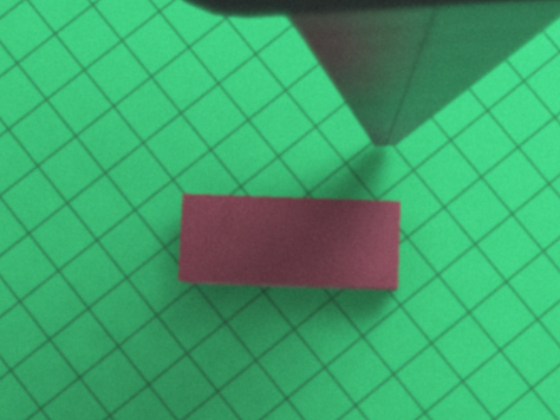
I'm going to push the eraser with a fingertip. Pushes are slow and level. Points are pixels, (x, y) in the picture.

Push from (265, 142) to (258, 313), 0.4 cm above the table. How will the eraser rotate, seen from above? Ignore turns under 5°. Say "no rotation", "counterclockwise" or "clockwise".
counterclockwise
